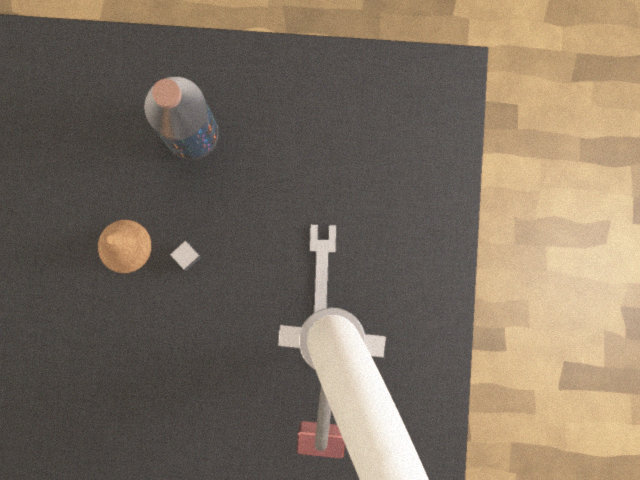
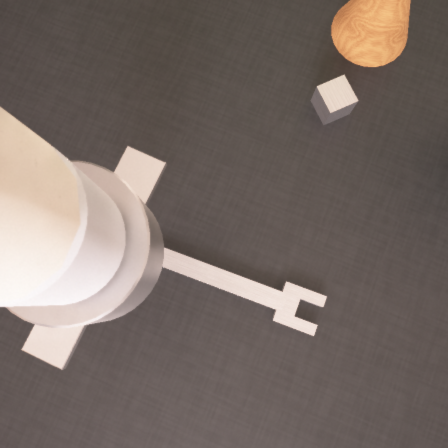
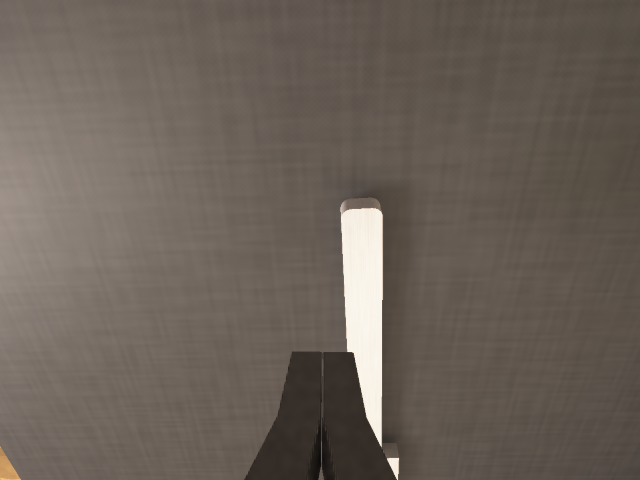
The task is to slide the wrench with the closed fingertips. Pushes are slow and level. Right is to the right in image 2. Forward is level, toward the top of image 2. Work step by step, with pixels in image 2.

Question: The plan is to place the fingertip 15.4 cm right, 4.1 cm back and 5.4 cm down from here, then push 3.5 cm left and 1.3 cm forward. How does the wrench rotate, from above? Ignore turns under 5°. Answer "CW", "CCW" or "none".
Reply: Center of mass: (224, 280)
Path: (332, 321) to (287, 304)
The line of the push goes through the center of mass.
That leaves almost no lever to turn it.
Answer: none
